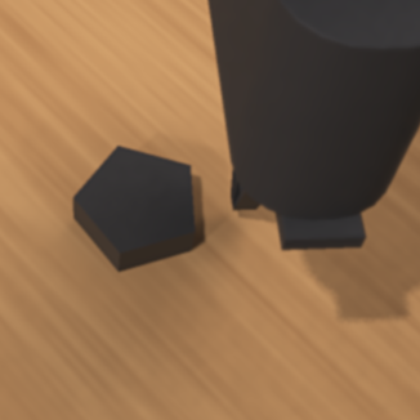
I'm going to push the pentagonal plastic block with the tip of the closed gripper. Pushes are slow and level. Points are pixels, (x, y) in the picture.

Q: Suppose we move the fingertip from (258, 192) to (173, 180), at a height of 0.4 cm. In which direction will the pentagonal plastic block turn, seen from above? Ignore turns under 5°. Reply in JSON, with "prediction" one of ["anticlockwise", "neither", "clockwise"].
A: {"prediction": "anticlockwise"}
